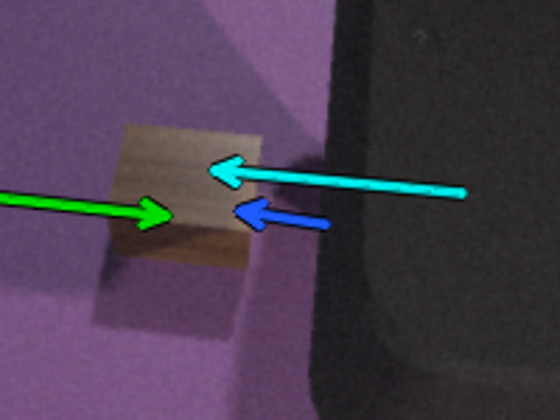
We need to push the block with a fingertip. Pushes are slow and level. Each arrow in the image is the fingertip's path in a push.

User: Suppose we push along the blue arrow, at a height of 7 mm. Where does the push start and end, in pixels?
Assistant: From (326, 224) to (240, 211)

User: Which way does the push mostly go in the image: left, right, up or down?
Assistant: left

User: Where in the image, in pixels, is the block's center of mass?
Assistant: (187, 197)

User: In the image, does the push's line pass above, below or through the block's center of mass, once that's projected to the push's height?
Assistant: Through it

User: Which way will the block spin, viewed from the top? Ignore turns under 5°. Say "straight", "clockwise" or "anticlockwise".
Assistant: straight
